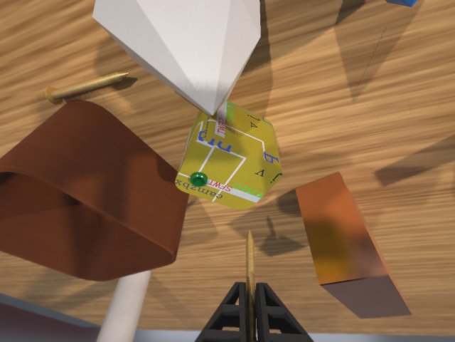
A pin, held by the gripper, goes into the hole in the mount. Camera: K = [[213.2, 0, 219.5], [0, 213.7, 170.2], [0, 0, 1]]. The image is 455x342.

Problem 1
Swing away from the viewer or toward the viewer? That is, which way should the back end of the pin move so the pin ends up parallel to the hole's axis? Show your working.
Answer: Leading end at (249, 230)
30 mm back along its center line: (250, 289)
If it were straight, that would be at (252, 286)
The difference has a component of 4.1 px away from the viewer
At about 0.7 px/mm, that's 4.1 / 0.7 = 5.9 mm
Its back end leans asin(5.9 / 30) = 11° that way, so its leading end points toward the viewer
Answer: toward
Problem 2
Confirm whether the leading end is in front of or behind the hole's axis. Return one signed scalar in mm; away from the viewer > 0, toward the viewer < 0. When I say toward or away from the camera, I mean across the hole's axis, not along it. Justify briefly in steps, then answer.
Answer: Leading end at (249, 230), hole at (198, 181)
Gap along the axis ≈ 9.8 mm
Pushed straight in, it lands at (249, 215)
Its miss has a component of 31.2 px away from the viewer
Scale that way ≈ 1.08 px/mm
Offset = 31.2 / 1.08 = 28.9 mm
Answer: 28.9
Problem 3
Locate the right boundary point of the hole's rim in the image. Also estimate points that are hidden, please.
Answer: (204, 182)
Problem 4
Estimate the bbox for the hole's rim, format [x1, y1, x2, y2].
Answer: [192, 177, 204, 185]
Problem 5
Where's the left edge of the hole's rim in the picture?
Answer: (192, 181)
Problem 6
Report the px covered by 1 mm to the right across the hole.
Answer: 1.9
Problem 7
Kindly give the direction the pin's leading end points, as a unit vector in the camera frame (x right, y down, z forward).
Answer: [0.06, -0.83, 0.56]
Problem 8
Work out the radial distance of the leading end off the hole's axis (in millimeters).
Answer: 41.1 mm
